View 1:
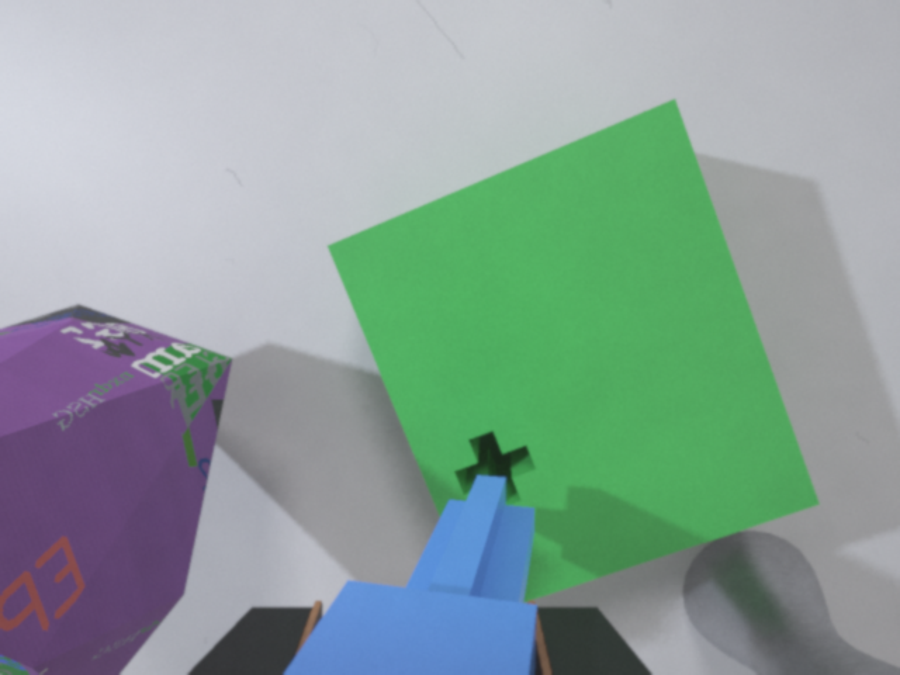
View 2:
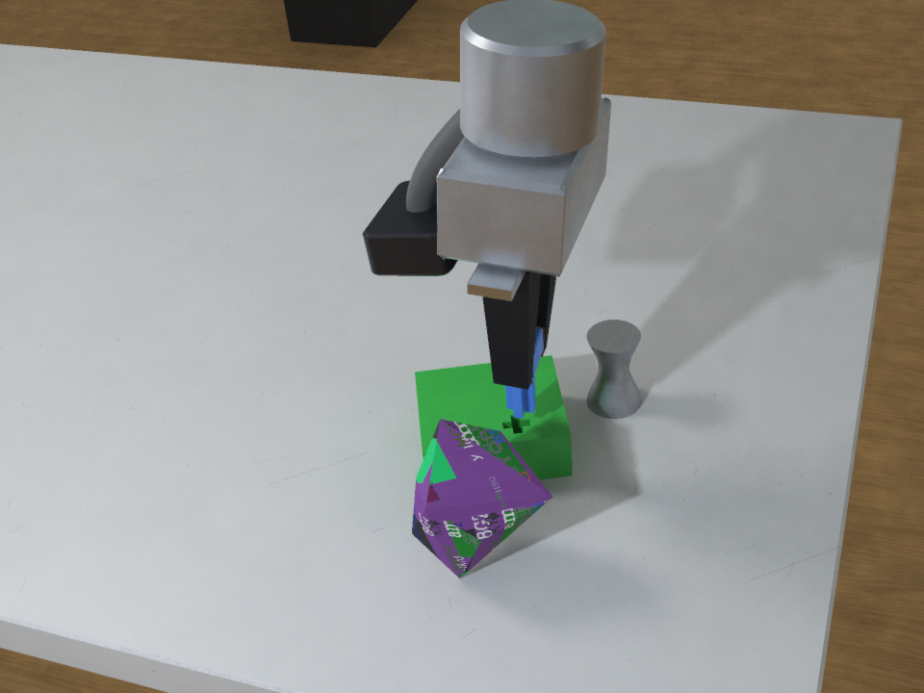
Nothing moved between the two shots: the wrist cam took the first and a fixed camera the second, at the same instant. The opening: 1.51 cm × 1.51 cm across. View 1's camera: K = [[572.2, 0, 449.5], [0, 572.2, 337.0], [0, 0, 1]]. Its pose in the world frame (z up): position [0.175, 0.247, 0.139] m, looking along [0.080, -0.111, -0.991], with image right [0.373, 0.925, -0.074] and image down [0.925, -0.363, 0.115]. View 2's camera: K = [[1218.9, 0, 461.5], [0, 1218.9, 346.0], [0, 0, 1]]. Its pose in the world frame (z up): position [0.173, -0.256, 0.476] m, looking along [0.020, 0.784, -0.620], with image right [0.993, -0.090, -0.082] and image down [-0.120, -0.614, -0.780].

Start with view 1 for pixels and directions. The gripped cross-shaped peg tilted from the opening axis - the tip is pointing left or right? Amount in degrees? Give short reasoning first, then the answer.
Tip at [491, 515]
30 mm back along its center line: [455, 628]
If it were straight, that would be at [491, 619]
The difference has a component of 35.9 px left
At about 8.15 px/mm, that's 35.9 / 8.15 = 4.4 mm
Its back end leans asin(4.4 / 30) = 8° that way, so its tip points right
Answer: Right, 8 deg

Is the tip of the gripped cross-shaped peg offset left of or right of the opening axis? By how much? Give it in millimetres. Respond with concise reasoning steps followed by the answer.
Tip at [491, 515], opening at [494, 470]
Gap along the axis ≈ 12.7 mm
Pushed straight in, it lands at [491, 488]
Its miss has a component of 3.2 px left
Scale that way ≈ 5.13 px/mm
Offset = 3.2 / 5.13 = 0.6 mm
Answer: Left, 0.6 mm

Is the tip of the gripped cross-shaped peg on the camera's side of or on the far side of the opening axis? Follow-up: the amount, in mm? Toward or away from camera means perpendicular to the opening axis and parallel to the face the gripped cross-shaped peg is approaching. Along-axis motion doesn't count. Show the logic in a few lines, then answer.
View 1: tip at [491, 515], opening at [494, 470]
View 2: tip at [521, 408], opening at [516, 423]
Let g be the gap along the axis, d the offset away from view 1's camera, and s the offset to the right in view 1
s ≈ -0.6 mm
In view 1 it looks 7.7 mm out along the axis: 0.34 g + 0.94 d + 0.01 s = 7.7
In view 2 it looks 8.3 mm out along the axis: 0.74 g - 0.2 d + 0.64 s = 8.3
Solving: g = 12.7 mm, d = 3.6 mm
Answer: Far side, 3.6 mm

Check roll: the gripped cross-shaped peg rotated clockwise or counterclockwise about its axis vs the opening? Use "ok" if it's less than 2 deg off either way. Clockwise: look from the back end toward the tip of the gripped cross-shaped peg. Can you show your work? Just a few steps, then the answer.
Across its tip, its midline runs from [453, 511] to [531, 519]
Matched to the opening, that would run from [455, 525] to [528, 505]
So it's rolled about 22° clockwise
Answer: Clockwise

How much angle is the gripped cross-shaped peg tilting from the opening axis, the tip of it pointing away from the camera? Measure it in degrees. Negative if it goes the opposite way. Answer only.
-3
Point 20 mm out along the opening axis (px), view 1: [495, 513]
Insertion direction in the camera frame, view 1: [0.07, -0.12, 0.99]
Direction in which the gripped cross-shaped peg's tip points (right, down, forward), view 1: [0.22, -0.16, 0.96]
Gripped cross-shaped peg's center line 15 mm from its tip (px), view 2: [520, 389]
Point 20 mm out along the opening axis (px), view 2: [514, 396]
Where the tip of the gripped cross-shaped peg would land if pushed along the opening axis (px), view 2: [522, 425]
